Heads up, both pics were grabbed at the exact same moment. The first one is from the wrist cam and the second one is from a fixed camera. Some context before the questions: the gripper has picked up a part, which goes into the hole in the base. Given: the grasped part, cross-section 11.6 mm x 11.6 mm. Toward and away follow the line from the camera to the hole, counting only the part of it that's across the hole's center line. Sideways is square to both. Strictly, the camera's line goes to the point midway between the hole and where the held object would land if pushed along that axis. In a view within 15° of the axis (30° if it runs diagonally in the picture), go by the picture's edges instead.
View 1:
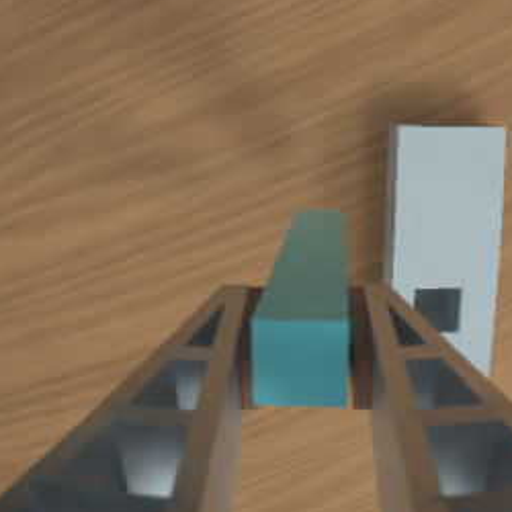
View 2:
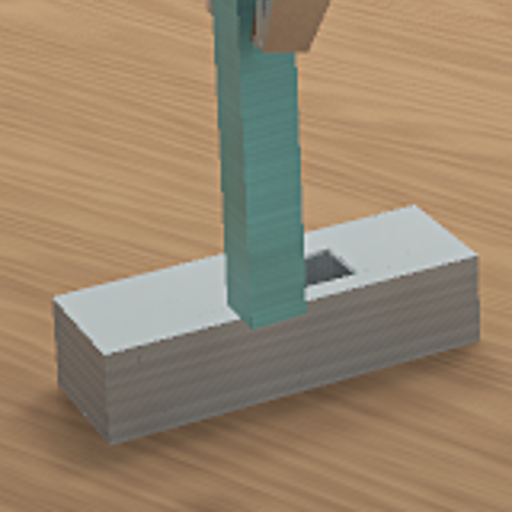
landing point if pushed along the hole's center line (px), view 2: (269, 362)
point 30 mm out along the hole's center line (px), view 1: (461, 352)
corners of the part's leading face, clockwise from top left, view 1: (296, 210), (343, 210), (342, 255), (296, 255)
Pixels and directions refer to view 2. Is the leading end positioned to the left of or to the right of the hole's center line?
left
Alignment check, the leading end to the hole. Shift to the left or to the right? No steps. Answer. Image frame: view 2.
right
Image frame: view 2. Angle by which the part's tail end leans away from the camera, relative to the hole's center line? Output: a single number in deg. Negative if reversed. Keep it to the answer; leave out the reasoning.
-3
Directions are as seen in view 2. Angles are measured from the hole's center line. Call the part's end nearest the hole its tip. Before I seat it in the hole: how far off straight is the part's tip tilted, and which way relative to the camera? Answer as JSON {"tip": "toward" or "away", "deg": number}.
{"tip": "away", "deg": 3}
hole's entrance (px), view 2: (313, 268)
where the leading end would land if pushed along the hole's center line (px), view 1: (318, 223)
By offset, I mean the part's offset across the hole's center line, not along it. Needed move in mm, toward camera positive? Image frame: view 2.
-40.4 mm
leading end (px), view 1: (319, 233)
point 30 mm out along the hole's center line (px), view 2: (307, 136)
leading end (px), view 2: (266, 309)
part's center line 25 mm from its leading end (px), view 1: (316, 256)
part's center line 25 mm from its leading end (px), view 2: (261, 193)
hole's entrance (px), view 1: (437, 311)
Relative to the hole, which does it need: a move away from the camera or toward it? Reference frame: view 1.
away
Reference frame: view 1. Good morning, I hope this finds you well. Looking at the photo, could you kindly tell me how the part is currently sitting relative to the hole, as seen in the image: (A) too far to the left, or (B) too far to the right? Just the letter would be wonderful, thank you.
A
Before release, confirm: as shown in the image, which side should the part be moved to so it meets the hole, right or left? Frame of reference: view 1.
Right
